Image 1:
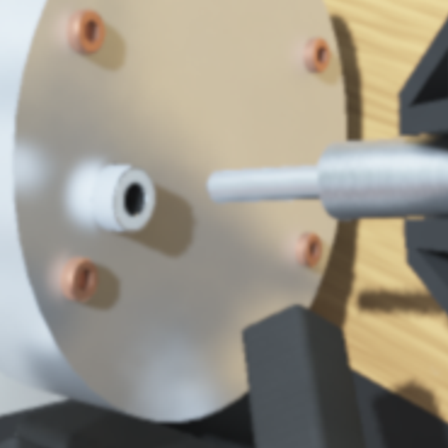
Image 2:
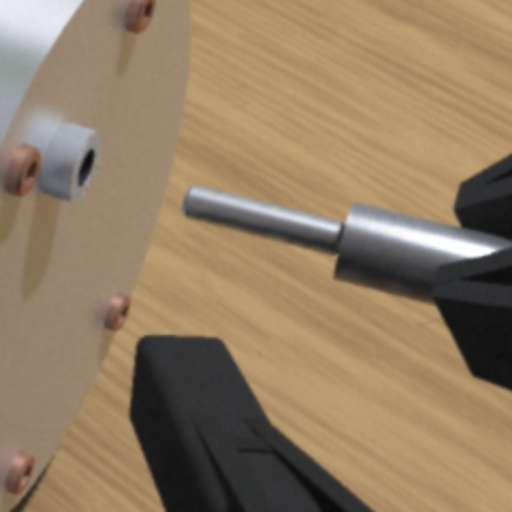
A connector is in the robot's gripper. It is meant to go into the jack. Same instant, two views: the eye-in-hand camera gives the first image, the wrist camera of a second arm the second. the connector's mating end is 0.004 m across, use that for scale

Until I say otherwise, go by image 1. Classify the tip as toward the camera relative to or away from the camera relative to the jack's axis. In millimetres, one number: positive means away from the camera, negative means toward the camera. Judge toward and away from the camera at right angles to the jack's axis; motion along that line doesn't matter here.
1.9
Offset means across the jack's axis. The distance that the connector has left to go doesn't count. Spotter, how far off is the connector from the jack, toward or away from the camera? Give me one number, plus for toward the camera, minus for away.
-1.9 mm
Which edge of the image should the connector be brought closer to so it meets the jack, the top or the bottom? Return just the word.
bottom
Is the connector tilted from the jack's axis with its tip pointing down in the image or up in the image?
Down
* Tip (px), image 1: (213, 187)
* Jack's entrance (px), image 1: (134, 199)
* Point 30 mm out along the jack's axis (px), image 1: (331, 217)
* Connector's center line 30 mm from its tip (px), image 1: (434, 176)
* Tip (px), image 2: (185, 200)
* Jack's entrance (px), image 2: (85, 167)
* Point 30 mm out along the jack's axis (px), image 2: (339, 253)
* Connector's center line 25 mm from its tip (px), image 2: (408, 256)
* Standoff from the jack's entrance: 11.5 mm
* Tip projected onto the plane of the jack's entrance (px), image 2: (93, 168)
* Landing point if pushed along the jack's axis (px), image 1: (145, 182)
